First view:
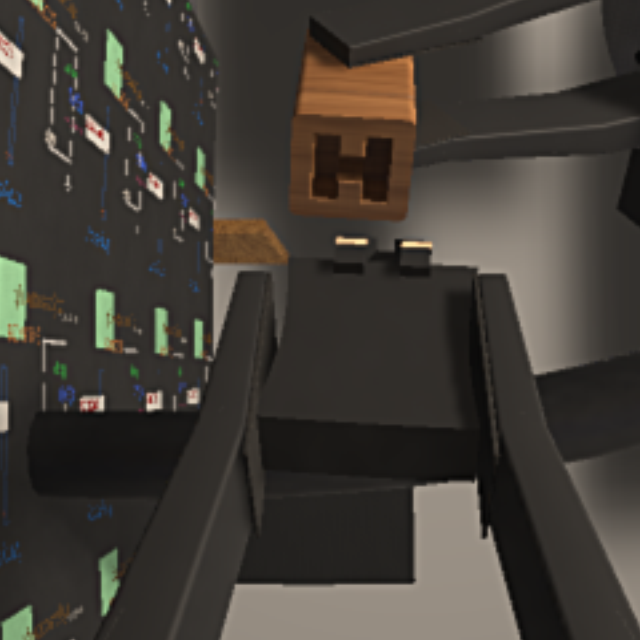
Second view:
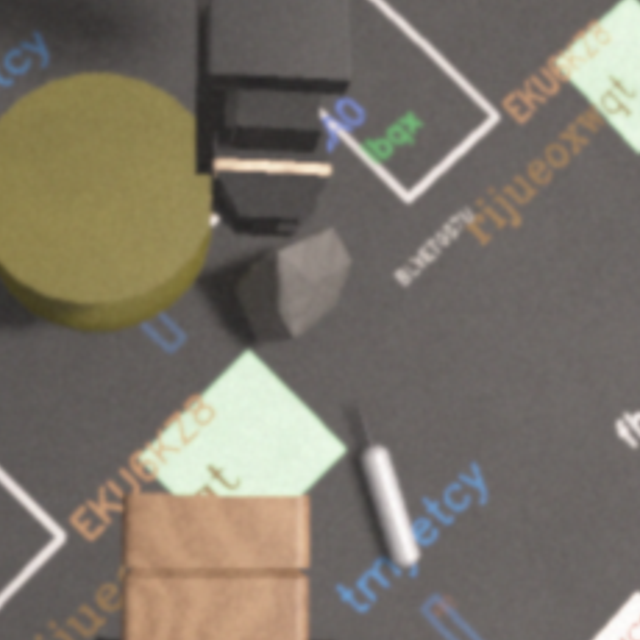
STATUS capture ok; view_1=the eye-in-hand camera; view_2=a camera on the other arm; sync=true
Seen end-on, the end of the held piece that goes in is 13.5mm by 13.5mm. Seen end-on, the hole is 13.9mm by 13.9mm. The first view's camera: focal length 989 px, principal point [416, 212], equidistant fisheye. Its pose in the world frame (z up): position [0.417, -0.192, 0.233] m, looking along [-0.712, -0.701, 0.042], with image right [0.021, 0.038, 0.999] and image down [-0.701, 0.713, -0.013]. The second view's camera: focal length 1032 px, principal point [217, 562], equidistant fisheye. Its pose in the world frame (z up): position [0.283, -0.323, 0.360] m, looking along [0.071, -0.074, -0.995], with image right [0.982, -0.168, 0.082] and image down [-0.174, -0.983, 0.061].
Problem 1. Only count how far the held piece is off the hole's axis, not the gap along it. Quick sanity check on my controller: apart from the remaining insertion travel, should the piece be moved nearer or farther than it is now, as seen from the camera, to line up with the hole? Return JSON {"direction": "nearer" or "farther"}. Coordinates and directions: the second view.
{"direction": "farther"}
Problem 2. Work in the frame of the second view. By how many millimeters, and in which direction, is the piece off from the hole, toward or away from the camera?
6 mm toward the camera
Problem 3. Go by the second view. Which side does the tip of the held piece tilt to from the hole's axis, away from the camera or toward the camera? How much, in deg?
Toward, 4.0°
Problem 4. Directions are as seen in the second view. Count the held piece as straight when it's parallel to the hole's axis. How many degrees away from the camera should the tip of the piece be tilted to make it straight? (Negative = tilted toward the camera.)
4.0°
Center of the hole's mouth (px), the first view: [351, 169]
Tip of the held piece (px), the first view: [385, 257]
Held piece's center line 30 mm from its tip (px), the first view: [370, 398]
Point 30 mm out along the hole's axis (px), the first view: [346, 272]
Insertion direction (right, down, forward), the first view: [-0.03, -0.58, 0.82]
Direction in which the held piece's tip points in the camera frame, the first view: [0.04, -0.57, 0.82]
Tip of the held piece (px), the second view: [266, 227]
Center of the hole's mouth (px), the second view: [215, 496]
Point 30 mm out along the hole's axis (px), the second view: [217, 265]
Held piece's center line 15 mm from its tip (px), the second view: [266, 120]
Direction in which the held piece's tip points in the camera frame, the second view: [-0.01, 1.00, -0.02]
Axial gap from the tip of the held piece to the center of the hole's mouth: 34 mm
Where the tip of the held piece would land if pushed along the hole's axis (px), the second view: [266, 495]
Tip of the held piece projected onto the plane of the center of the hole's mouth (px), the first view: [385, 142]
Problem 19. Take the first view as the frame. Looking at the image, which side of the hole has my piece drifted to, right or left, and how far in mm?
Right, 6 mm
